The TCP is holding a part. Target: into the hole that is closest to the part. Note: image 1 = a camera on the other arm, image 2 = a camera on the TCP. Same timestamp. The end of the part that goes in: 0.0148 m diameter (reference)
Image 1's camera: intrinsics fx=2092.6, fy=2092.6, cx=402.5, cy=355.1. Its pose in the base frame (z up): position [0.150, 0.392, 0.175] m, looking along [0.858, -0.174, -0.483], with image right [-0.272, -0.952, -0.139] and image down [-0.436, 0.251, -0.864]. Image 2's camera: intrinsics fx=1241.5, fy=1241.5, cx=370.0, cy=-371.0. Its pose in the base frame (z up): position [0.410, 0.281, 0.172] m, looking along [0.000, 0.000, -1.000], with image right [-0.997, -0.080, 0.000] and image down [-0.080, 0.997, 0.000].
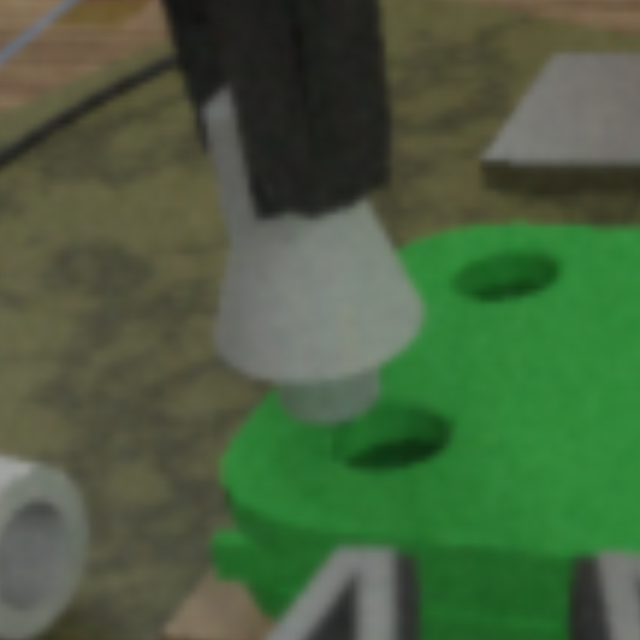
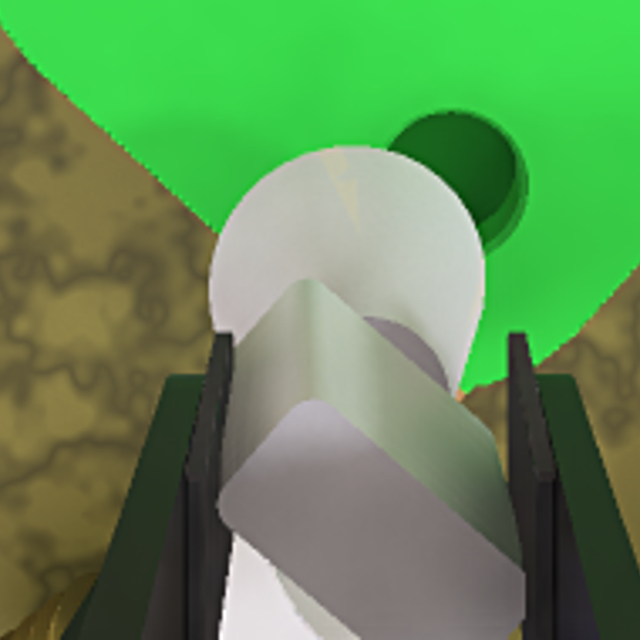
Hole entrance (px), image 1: (390, 434)
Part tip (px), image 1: (330, 395)
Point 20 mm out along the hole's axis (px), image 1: (369, 308)
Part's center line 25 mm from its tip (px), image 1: (306, 245)
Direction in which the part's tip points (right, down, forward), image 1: [0.11, 0.83, 0.55]
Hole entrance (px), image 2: (450, 185)
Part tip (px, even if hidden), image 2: (342, 228)
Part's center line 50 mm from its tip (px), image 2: (377, 543)
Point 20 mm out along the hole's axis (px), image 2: (463, 273)
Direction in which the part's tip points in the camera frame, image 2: [-0.08, 0.00, 1.00]
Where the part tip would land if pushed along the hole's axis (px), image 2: (342, 222)
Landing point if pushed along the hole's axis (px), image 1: (332, 404)
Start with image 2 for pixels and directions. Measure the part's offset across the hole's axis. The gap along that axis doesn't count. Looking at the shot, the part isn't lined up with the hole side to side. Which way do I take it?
Right
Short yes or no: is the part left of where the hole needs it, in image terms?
Yes
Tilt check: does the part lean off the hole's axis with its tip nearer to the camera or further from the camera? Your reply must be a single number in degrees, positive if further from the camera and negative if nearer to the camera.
0
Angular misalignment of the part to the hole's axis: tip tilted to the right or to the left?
Left
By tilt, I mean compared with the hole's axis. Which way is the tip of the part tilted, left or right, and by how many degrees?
Left, 4 degrees
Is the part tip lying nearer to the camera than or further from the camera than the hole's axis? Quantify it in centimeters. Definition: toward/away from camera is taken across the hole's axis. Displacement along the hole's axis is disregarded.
Further, 0.37 cm
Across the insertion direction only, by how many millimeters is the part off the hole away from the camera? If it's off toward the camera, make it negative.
+3.7 mm
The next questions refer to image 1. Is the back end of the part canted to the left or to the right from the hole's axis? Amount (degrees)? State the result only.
Right, 1 deg
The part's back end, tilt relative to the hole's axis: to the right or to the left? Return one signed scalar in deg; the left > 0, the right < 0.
-1
